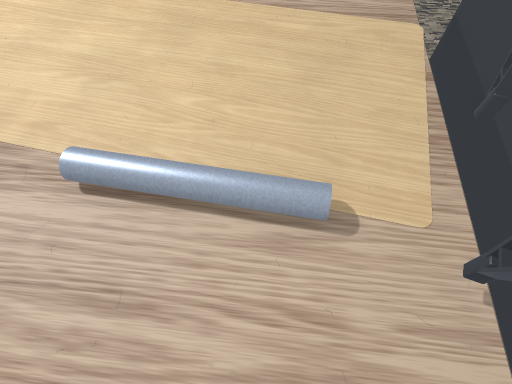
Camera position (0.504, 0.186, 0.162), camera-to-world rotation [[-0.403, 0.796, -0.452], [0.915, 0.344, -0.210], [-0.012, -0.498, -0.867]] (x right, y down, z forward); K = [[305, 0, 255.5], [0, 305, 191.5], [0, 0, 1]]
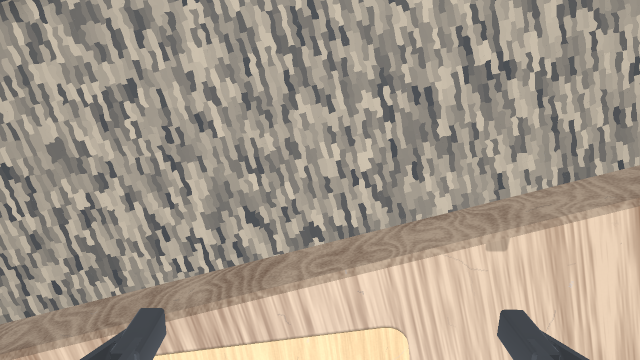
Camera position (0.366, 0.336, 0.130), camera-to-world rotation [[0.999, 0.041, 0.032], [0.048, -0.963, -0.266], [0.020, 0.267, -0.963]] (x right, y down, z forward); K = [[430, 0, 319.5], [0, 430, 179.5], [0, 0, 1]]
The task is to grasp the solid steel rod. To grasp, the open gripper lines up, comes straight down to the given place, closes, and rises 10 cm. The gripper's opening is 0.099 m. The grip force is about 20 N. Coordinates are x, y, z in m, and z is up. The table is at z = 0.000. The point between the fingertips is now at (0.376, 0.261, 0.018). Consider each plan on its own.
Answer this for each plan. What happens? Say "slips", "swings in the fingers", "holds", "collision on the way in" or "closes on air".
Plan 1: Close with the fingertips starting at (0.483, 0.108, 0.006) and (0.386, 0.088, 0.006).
holds
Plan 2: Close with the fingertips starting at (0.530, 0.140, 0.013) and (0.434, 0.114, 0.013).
collision on the way in
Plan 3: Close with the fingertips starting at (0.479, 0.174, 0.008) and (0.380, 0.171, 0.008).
swings in the fingers
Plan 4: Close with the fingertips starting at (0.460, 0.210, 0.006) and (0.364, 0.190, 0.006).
closes on air
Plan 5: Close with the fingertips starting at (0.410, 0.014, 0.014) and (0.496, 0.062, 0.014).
slips
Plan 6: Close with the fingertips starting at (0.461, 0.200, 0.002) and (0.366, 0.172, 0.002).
swings in the fingers
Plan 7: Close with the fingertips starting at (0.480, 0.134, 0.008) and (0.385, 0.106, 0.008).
holds
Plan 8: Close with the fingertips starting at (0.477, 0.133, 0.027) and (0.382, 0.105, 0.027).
closes on air
